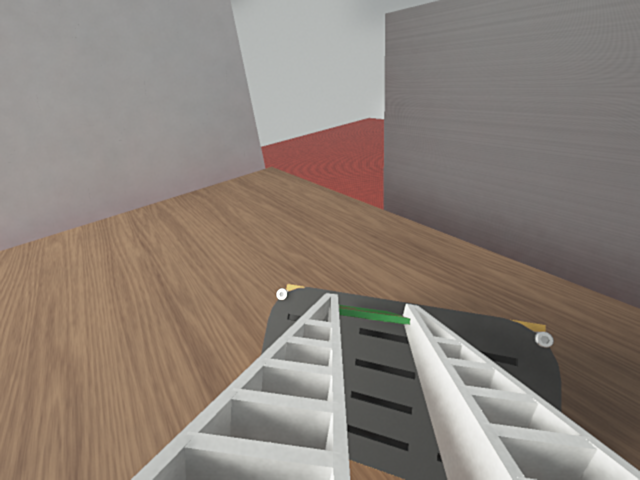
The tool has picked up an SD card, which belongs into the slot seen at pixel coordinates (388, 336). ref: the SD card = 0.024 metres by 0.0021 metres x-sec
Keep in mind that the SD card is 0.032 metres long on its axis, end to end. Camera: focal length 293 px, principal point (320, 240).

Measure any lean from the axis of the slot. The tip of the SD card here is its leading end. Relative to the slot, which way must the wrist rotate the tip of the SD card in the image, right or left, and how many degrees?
Right, 19 degrees
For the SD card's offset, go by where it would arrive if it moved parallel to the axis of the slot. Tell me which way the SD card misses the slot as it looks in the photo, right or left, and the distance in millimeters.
Left, 11.2 millimeters
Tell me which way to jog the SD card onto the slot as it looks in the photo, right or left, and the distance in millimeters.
Right, 11.2 millimeters
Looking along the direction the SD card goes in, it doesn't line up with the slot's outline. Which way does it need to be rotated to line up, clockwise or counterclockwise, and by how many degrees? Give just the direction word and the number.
clockwise 2
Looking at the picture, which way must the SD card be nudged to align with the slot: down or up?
Down
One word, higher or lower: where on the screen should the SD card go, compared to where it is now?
lower
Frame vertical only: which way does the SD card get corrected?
Toward the bottom
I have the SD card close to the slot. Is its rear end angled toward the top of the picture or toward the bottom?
Bottom
